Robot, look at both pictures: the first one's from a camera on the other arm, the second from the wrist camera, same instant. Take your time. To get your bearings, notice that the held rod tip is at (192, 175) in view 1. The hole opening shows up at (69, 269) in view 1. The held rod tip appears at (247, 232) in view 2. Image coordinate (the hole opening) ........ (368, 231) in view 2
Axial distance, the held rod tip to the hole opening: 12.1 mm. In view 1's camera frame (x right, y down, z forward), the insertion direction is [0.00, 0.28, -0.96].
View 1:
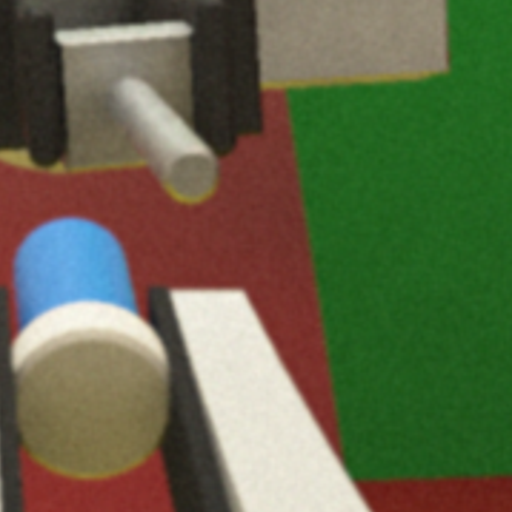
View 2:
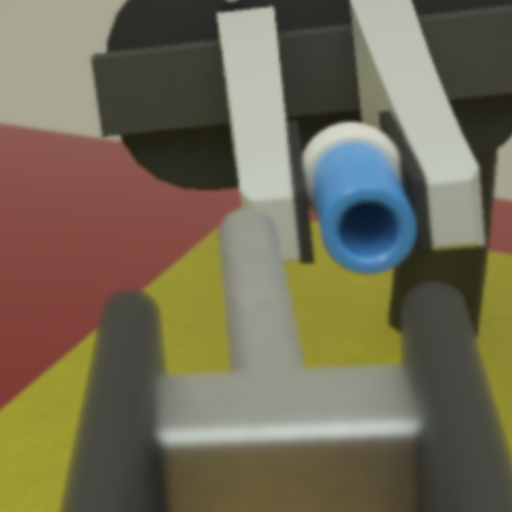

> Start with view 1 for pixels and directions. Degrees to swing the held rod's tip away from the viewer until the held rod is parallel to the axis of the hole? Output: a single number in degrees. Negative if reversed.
7

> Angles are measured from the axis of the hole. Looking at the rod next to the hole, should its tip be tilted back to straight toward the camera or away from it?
Its tip should be tilted back away from the camera.

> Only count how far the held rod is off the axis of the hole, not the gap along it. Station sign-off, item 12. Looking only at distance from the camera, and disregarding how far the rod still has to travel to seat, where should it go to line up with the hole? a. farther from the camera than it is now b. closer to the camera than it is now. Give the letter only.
a

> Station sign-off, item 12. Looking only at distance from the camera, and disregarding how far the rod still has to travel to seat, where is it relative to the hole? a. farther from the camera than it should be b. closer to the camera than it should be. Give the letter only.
b

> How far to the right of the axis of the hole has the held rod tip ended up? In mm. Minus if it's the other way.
14.2

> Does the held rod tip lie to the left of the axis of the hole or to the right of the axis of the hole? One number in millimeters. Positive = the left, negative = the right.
-14.2
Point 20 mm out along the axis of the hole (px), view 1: (57, 192)
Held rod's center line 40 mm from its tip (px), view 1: (129, 101)
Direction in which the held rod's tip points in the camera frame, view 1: [0.06, 0.15, -0.99]
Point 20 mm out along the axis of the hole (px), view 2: (387, 293)
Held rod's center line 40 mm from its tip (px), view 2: (283, 471)
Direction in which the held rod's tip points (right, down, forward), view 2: [0.04, -0.32, 0.95]
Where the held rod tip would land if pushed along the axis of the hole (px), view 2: (248, 200)
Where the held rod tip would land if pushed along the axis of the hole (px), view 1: (209, 221)

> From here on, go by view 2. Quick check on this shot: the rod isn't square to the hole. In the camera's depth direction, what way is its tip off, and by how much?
Toward the camera, 8°

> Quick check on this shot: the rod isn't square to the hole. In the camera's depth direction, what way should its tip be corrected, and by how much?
Away from the camera, 8°
